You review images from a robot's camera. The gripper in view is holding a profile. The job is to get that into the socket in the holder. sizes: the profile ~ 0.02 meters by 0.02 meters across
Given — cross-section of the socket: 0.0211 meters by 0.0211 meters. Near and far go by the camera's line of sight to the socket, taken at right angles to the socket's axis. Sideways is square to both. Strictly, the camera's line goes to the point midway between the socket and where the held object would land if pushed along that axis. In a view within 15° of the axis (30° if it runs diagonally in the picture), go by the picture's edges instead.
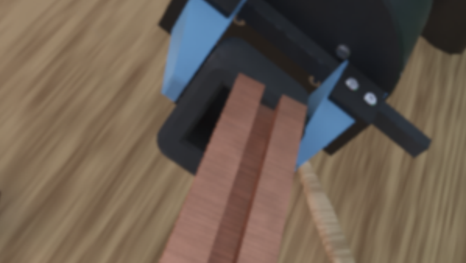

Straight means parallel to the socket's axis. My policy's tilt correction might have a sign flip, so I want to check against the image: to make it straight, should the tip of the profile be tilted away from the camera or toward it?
The tip should be tilted away from the camera.
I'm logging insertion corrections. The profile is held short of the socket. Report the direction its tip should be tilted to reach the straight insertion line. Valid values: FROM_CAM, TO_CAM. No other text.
FROM_CAM
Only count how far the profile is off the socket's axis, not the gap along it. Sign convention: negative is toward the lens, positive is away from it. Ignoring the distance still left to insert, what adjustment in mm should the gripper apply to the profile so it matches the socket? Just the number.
11
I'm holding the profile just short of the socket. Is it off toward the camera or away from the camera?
It's off toward the camera.
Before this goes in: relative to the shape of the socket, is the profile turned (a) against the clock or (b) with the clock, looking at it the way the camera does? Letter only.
a
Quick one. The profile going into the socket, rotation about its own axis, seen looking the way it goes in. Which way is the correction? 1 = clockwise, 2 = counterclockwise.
1
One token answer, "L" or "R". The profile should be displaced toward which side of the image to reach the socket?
L
